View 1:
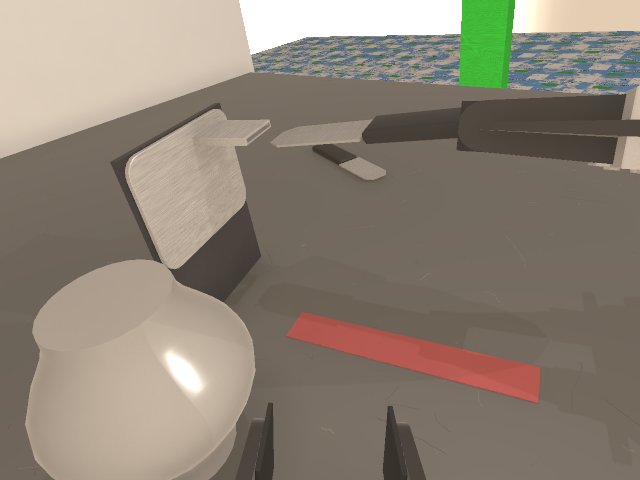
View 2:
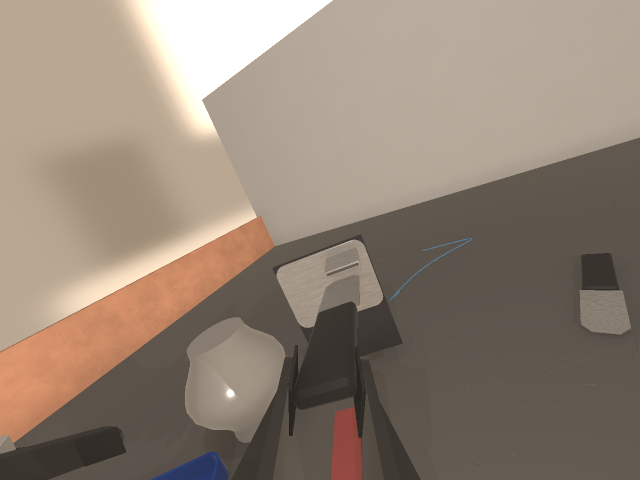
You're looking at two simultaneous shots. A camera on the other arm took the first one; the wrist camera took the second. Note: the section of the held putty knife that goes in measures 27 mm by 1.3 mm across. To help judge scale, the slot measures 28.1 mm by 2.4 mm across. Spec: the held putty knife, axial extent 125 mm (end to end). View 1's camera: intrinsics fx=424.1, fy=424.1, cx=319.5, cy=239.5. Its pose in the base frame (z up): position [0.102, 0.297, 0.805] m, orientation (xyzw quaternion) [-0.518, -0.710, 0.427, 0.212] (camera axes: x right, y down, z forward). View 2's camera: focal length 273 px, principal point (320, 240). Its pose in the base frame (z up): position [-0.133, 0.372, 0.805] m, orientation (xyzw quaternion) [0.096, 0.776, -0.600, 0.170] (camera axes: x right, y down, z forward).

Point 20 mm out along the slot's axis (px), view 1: (288, 132)
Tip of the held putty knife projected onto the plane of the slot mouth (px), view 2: (342, 272)
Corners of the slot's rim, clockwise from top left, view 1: (246, 139), (269, 122), (270, 125), (247, 143)
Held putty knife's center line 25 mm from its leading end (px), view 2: (341, 290)
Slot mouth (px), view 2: (342, 269)
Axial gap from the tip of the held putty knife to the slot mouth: 0.012 m
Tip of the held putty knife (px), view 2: (343, 278)
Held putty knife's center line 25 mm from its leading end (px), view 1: (313, 134)
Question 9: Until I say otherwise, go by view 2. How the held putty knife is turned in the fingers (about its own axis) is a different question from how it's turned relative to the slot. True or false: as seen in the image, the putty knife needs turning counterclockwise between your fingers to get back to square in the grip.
False
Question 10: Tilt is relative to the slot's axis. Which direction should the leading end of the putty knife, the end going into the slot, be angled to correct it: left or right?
left
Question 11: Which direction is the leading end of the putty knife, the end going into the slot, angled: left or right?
right
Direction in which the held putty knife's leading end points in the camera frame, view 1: [-0.88, -0.05, 0.48]
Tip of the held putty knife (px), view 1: (276, 137)
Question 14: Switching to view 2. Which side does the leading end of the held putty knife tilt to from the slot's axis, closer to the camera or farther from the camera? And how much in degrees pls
4.5 degrees farther
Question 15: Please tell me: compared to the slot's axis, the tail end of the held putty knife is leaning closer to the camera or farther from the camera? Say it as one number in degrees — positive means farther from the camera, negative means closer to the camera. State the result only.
-4.5
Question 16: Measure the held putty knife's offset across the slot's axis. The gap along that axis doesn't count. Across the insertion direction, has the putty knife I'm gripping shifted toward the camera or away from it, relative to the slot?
It has shifted away from the camera.
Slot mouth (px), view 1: (258, 132)
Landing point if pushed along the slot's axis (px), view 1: (259, 137)
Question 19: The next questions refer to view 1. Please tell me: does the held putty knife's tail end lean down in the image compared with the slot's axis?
No
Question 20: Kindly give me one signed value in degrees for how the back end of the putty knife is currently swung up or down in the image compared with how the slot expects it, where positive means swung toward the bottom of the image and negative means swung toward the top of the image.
-4.1°
